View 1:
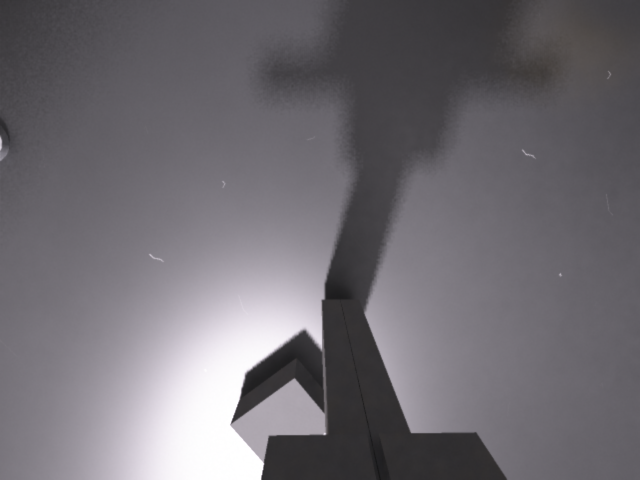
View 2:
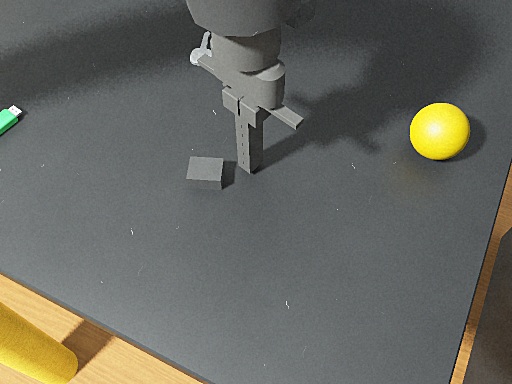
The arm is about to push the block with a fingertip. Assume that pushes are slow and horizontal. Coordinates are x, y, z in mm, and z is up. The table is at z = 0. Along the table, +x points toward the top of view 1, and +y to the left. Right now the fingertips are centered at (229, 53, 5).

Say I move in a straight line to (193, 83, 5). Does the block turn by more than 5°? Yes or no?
Yes

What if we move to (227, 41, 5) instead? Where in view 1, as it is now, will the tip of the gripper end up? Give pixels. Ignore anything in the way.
(368, 325)

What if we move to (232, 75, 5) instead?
(288, 314)

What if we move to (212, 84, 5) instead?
(269, 360)
